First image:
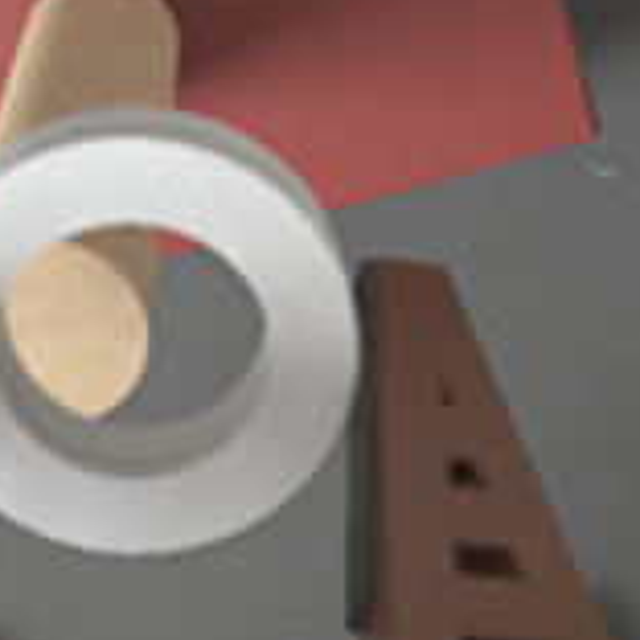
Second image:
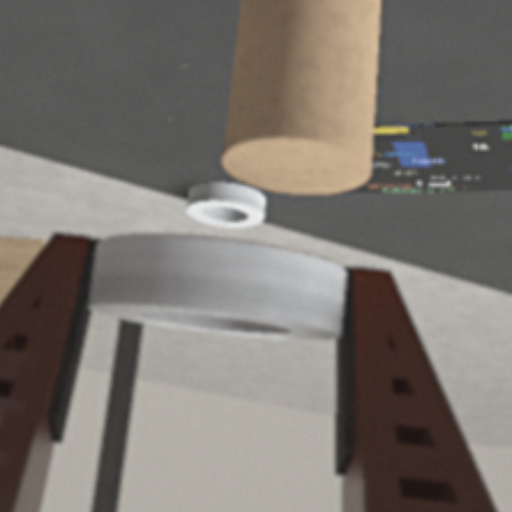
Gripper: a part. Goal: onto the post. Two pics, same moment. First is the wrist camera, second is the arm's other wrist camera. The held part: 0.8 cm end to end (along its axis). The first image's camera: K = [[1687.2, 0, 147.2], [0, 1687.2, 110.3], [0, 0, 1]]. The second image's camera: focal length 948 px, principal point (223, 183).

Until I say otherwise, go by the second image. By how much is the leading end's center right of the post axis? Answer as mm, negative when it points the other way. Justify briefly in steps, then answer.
Leading end at (221, 258), post at (296, 168)
Gap along the axis ≈ 8.9 mm
Pushed straight on, it lands at (229, 187)
Its miss has a component of 64.2 px left
Scale that way ≈ 8.67 px/mm
Offset = 64.2 / 8.67 = 7.4 mm
So: -7.4
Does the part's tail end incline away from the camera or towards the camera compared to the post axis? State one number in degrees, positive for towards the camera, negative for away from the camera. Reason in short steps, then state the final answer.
If it were straight, the part would be seen about 74° from end-on
It's seen about 81° from end-on
Its tail end leans 81 - 74 = 7° away from the camera, so its leading end points towards the camera
So: -7
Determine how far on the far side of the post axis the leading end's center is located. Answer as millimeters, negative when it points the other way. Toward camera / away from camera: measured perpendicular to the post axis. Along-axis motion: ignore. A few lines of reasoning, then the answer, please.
The second image: leading end at (221, 258), post at (296, 168)
The first image: leading end at (136, 307), post at (38, 335)
Let g be the gap along the axis, d the offset away from the second image's camera, and s the offset to the right in the second image
s ≈ -7.4 mm
In the second image it looks 11.2 mm out along the axis: 0.93 g + 0.37 d + 0.01 s = 11.2
In the first image it looks -3.2 mm out along the axis: 0.53 g - 0.84 d + 0.12 s = -3.2
Solving: g = 8.8 mm, d = 8.3 mm
So: 8.3
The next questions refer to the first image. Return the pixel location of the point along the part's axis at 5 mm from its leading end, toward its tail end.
(133, 337)
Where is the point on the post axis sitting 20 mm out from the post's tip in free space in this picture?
(3, 496)
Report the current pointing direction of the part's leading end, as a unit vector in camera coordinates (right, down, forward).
[0.04, -0.28, 0.96]
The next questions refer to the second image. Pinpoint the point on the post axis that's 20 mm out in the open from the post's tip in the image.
(280, 345)
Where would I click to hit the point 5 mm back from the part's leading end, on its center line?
(216, 300)
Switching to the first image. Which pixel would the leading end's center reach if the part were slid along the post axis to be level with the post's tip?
(143, 246)
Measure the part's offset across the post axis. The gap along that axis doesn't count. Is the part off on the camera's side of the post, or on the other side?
the camera's side
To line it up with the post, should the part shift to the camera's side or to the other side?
the other side
